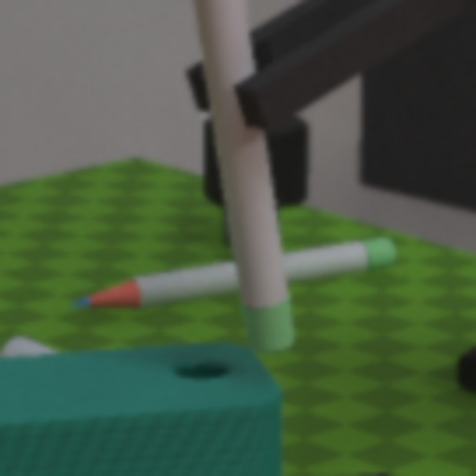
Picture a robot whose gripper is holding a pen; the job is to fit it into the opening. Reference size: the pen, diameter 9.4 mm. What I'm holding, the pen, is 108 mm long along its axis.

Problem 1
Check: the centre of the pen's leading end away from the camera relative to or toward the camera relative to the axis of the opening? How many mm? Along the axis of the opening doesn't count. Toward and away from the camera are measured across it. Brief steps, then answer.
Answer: Leading end at (271,345), opening at (201,369)
Gap along the axis ≈ 7.3 mm
Pushed straight in, it lands at (271,380)
Its miss has a component of 11.0 px toward the camera
Scale that way ≈ 1.63 px/mm
Offset = 11.0 / 1.63 = 6.7 mm
=> 6.7 mm toward
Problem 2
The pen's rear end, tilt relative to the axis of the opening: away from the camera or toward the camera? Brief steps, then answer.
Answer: If it were straight, the pen would be seen about 71° from end-on
It's seen about 64° from end-on
Its rear end leans 71 - 64 = 7° toward the camera, so its leading end points away from the camera
=> toward
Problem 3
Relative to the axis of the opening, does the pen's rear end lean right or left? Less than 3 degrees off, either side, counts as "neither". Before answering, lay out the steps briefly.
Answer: Leading end at (271,345)
50 mm back along its center line: (236,112)
If it were straight, that would be at (274,101)
The difference has a component of 38.6 px left
At about 5.19 px/mm, that's 38.6 / 5.19 = 7.4 mm
Its rear end leans asin(7.4 / 50) = 9° that way, so its leading end points right
=> left
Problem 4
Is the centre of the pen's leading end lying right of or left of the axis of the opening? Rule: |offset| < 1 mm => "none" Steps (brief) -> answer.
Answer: Leading end at (271,345), opening at (201,369)
Gap along the axis ≈ 7.3 mm
Pushed straight in, it lands at (271,380)
Its miss has a component of 70.2 px right
Scale that way ≈ 4.96 px/mm
Offset = 70.2 / 4.96 = 14.2 mm
=> right
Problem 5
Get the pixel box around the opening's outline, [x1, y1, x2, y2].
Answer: [174, 360, 228, 377]
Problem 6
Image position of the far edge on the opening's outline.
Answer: (201,360)
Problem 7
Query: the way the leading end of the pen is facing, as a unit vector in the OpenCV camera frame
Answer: [0.12, 0.90, 0.43]
